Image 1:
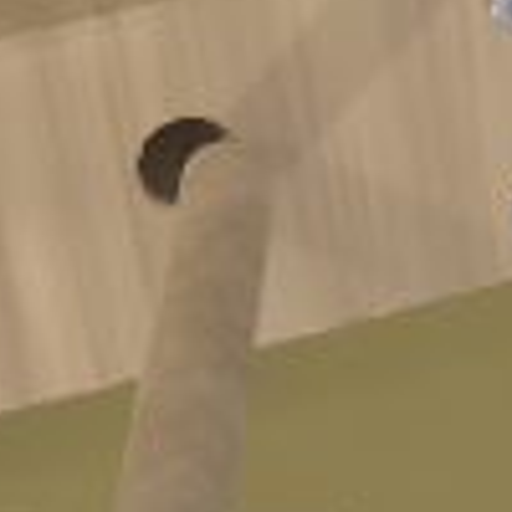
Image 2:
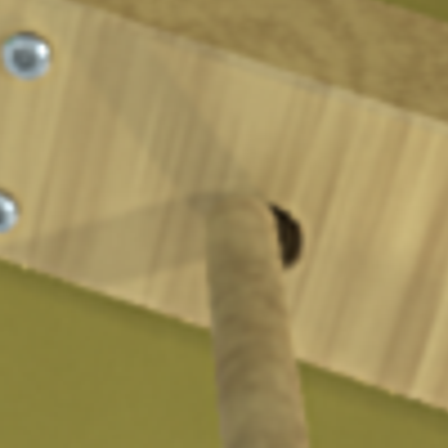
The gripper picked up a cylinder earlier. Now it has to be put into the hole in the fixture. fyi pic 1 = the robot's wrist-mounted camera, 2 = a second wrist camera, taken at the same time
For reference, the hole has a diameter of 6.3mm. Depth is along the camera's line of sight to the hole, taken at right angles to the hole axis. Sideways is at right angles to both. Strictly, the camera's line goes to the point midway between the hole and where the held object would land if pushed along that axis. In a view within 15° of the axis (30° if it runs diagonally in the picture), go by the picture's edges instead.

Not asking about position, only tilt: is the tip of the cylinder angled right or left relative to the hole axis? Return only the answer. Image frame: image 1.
Right
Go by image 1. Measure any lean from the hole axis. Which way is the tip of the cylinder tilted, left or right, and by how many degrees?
Right, 17.8 degrees
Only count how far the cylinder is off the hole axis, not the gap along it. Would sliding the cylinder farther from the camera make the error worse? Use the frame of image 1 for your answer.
Yes
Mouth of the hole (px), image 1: (188, 164)
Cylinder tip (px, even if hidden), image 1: (230, 177)
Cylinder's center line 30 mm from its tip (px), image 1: (180, 467)
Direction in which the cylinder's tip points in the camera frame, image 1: [0.11, -0.37, 0.92]
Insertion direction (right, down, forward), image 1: [-0.19, -0.30, 0.93]
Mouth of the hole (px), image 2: (264, 238)
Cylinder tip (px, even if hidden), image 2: (238, 223)
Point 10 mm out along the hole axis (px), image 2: (235, 305)
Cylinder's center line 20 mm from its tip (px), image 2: (257, 380)
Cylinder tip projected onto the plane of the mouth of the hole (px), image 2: (241, 217)
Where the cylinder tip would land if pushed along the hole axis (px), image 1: (227, 171)
